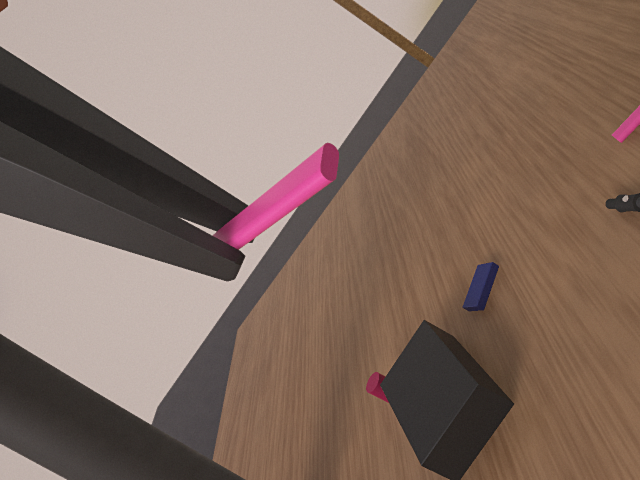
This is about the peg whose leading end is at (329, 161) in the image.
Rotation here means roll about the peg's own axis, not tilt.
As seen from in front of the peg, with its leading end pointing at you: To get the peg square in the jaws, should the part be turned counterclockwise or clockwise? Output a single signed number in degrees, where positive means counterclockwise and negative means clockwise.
-12
